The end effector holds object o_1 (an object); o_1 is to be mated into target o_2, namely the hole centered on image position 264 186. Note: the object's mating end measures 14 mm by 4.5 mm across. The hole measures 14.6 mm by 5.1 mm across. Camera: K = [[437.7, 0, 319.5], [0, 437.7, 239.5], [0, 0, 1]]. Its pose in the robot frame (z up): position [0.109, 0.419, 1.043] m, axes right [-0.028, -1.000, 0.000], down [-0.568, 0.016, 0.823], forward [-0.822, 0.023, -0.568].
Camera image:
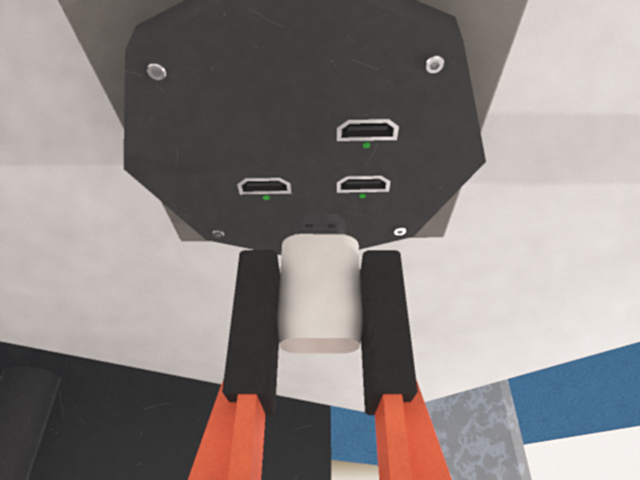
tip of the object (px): (320, 219)
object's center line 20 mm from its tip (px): (320, 278)
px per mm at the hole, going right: 3.1
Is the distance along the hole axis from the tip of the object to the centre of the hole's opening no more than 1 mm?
no
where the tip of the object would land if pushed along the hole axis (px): (320, 171)
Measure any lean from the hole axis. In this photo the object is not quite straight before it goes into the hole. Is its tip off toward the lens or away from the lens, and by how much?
Away from the lens, 3°
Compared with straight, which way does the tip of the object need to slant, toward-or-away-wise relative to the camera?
Toward the camera
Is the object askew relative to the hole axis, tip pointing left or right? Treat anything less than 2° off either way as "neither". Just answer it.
neither
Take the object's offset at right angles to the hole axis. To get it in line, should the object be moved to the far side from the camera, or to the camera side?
To the far side from the camera, 8.2 mm.
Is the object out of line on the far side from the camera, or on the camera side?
On the camera side, 8.2 mm.
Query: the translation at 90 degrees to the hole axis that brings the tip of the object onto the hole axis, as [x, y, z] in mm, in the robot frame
[-6.2, 18.2, 0.0]
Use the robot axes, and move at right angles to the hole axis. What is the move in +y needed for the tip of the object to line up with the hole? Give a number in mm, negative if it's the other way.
+18.2
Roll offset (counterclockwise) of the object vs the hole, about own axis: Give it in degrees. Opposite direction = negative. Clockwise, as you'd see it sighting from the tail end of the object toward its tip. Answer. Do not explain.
-2
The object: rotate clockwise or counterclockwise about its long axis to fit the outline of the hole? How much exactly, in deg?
2° counterclockwise
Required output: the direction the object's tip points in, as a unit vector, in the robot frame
[-0.05, 0.00, -1.00]
